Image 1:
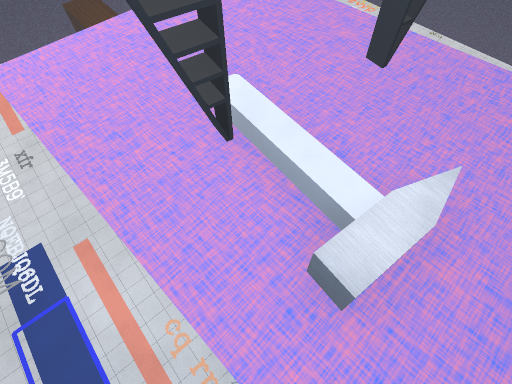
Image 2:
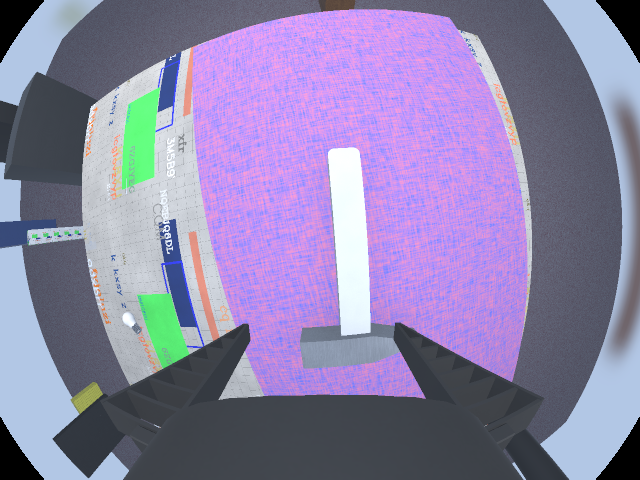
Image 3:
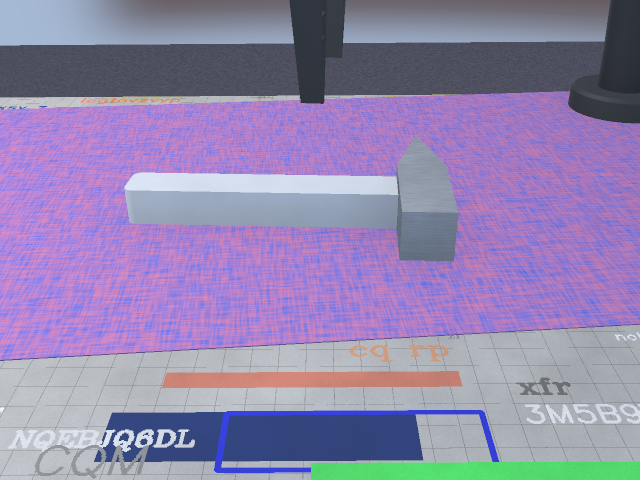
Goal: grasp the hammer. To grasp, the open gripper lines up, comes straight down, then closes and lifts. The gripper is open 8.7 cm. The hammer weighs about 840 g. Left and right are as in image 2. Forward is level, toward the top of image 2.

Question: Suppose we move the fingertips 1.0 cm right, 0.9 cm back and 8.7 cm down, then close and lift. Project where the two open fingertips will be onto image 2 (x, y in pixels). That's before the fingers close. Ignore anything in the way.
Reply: (286, 299) and (376, 298)

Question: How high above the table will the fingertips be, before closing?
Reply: 1.5 cm

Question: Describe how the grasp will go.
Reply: It swings in the fingers, since they grip too far from its center of mass.

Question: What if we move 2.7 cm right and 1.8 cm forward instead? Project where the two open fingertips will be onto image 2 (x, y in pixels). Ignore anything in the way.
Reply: (293, 306) and (437, 300)

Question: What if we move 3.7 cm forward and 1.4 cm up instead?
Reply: (235, 278) and (408, 277)
